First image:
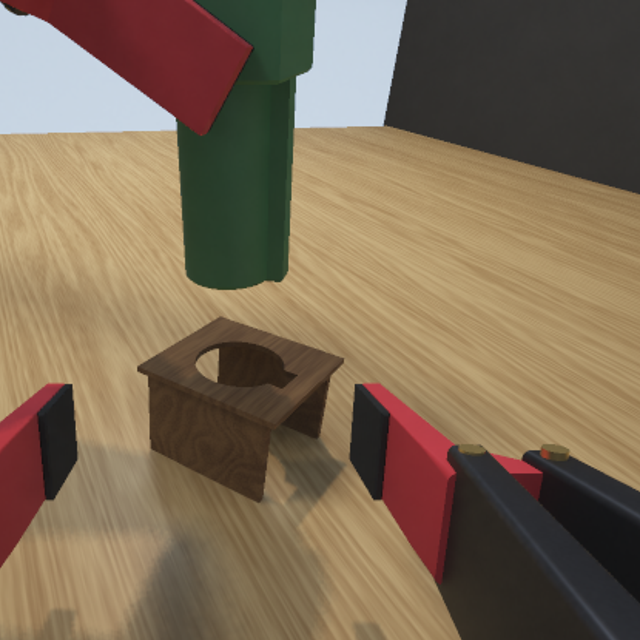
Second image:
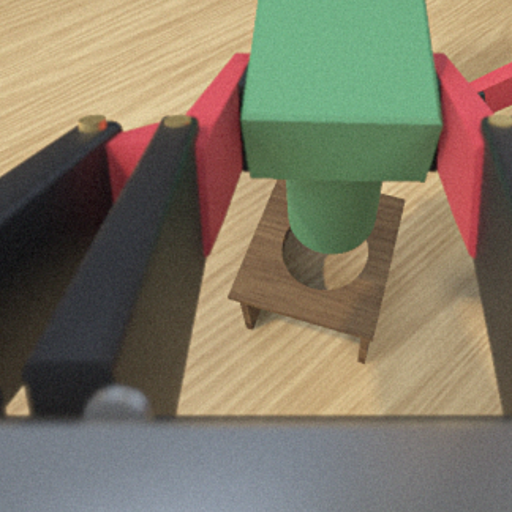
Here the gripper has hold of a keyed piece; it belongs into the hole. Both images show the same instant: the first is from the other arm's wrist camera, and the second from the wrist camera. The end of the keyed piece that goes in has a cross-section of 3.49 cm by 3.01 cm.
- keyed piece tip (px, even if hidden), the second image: (332,213)
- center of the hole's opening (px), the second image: (325,247)
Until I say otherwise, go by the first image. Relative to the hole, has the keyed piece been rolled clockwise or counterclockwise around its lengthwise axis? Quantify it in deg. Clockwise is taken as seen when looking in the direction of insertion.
counterclockwise, 16°
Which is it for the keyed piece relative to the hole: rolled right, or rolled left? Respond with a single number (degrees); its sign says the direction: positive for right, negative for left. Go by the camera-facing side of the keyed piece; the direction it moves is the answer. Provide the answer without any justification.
+16
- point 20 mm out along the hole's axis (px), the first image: (243,315)
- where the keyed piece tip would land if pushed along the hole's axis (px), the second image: (331,261)
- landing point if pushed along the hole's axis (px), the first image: (223,362)
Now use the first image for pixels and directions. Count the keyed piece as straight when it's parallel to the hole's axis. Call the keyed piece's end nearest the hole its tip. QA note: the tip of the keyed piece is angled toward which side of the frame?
Right
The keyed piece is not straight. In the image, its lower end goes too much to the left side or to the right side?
right
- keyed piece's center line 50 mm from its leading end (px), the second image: (337,132)
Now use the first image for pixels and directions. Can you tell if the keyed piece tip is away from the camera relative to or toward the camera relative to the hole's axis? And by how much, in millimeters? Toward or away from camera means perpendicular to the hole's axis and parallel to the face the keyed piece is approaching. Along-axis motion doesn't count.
toward, 0.8 mm
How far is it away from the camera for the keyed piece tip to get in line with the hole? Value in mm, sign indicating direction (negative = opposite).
+0.8
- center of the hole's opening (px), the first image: (239,362)
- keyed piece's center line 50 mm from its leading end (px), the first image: (226,113)
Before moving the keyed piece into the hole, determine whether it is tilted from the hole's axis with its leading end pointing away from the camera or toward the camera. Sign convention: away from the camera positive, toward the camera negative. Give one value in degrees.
0
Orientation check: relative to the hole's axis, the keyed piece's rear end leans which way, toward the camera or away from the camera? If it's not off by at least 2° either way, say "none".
none
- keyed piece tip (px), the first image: (229,274)
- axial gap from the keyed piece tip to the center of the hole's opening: 35.6 mm
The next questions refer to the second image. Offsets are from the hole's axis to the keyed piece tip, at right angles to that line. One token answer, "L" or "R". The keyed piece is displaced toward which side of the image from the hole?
R
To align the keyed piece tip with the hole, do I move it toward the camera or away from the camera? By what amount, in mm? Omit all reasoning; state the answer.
away, 5.6 mm
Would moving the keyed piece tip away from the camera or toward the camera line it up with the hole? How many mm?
away, 5.6 mm
